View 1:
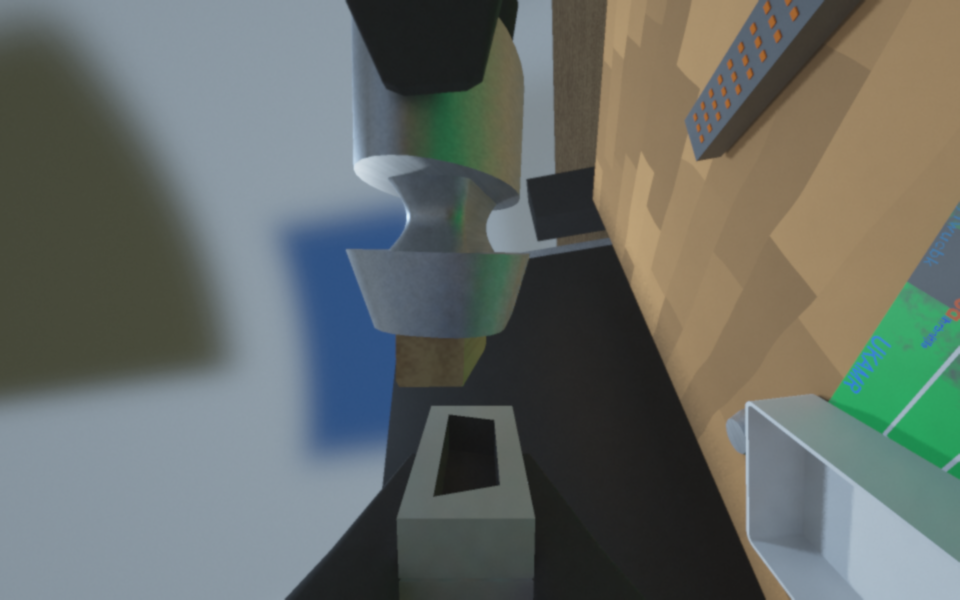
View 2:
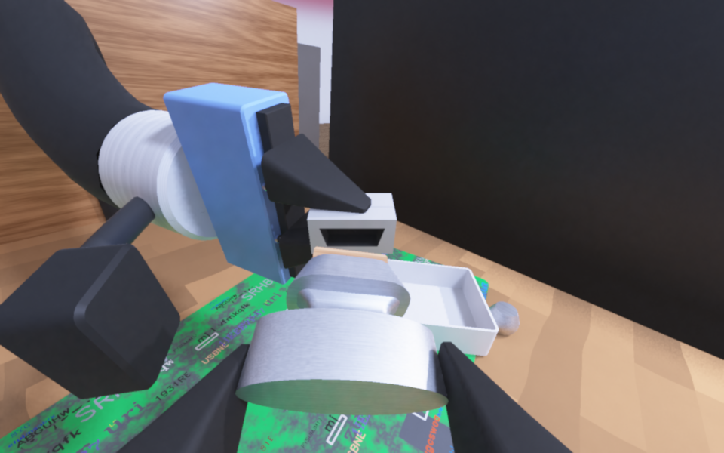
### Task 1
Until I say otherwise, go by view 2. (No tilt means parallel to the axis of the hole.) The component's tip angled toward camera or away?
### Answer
toward

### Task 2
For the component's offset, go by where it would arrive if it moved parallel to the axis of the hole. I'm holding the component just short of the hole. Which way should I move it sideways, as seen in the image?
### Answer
Right.

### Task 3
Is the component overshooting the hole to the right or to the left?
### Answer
left

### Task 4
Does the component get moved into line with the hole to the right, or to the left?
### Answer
right

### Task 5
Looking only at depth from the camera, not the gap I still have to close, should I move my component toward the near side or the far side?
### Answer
Toward the far side.

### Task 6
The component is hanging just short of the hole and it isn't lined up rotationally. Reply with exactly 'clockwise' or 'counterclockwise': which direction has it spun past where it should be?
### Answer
clockwise

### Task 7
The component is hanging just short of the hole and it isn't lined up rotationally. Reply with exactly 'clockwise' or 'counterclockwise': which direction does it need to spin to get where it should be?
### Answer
counterclockwise
